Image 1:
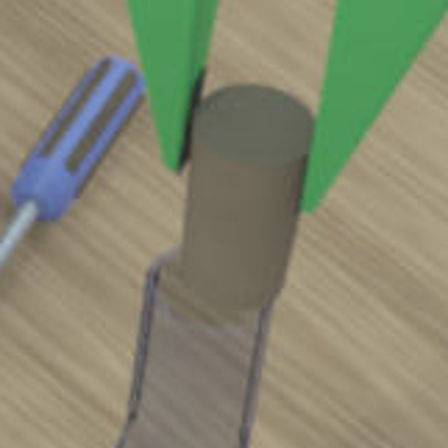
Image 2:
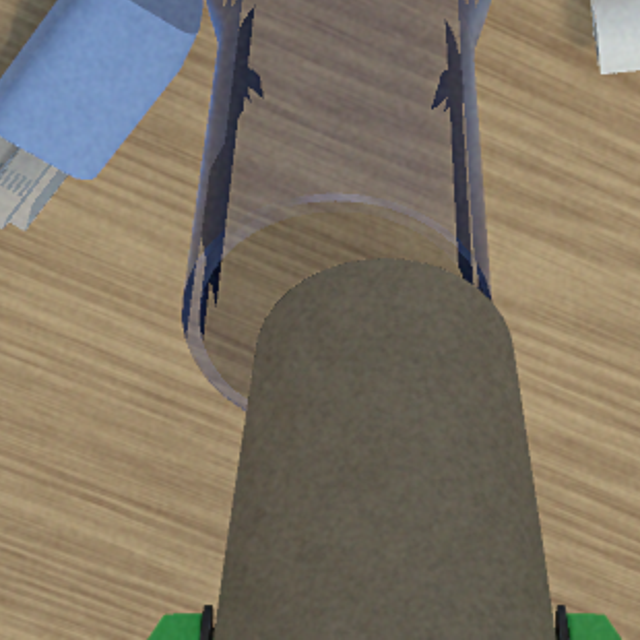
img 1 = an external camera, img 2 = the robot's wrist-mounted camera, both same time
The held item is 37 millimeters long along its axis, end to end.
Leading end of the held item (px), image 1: (232, 274)
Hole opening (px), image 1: (210, 285)
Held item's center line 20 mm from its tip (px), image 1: (245, 193)
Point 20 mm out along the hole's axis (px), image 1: (223, 205)
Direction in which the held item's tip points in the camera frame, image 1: [0.01, 0.77, 0.64]
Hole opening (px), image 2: (337, 323)
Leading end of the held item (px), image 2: (384, 361)
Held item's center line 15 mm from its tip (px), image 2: (384, 507)
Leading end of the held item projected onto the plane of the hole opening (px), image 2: (384, 322)
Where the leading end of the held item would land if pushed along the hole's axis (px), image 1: (229, 291)

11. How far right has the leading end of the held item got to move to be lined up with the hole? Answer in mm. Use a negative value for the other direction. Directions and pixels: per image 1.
-3.5

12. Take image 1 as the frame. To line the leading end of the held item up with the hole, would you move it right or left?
Left

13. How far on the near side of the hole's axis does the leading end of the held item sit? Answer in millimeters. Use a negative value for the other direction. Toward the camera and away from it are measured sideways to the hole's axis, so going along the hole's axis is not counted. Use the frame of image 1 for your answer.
0.7

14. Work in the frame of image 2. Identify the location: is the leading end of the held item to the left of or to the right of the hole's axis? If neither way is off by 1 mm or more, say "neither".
Right

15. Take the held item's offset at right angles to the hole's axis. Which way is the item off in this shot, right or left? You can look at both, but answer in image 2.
It's off to the right.
